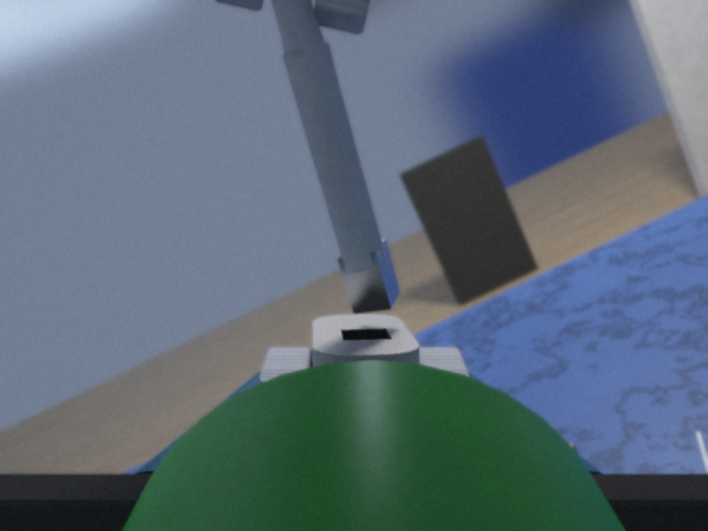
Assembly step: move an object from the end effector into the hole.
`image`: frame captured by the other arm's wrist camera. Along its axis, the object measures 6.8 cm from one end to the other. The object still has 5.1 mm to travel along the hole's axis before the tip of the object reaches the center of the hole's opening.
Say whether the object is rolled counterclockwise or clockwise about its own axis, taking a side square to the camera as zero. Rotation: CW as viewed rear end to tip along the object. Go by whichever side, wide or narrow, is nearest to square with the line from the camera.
clockwise
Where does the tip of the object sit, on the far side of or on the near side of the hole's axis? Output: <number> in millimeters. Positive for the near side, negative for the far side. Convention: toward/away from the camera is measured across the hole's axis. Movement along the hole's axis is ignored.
-6.1
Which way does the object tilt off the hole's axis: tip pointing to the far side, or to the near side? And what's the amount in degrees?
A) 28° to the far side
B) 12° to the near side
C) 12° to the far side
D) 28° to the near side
C
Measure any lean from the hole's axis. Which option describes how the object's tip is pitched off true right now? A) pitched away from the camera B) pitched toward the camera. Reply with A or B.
A
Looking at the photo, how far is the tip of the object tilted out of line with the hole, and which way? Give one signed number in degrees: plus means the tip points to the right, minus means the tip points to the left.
14°
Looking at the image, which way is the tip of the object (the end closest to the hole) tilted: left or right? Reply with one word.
right
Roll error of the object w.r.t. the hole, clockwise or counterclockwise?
clockwise
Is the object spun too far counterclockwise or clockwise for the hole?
Clockwise
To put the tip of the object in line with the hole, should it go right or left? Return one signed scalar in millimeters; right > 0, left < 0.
-2.5
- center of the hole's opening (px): (365,334)
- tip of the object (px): (377,303)
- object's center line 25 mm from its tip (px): (345,189)
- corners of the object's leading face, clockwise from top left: (365,297), (399,293), (390,309), (354,313)
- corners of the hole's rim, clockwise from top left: (342,329), (385,328), (390,338), (344,340)
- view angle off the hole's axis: 77°
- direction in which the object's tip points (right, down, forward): [0.27, 0.91, 0.31]
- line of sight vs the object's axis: 68°
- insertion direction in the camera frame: [0.01, 0.99, 0.11]
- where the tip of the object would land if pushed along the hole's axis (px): (377,327)
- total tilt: 19°
